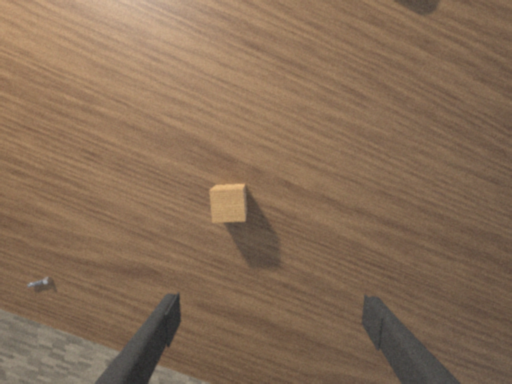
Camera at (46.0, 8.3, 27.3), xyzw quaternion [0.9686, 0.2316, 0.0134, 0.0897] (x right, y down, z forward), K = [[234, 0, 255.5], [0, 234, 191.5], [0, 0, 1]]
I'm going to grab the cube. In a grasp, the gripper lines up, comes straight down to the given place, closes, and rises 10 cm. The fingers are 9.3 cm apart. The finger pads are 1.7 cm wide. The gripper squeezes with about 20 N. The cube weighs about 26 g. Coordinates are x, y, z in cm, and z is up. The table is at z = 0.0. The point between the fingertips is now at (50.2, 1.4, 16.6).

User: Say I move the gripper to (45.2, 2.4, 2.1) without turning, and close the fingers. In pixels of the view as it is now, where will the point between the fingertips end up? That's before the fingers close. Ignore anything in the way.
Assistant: (228, 194)

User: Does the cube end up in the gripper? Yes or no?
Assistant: Yes

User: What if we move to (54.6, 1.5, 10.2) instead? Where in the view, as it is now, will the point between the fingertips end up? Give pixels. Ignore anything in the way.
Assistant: (316, 277)

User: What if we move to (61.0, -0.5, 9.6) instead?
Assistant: (370, 324)

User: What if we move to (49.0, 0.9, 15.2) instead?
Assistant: (246, 290)

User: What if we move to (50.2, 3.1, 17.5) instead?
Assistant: (289, 292)
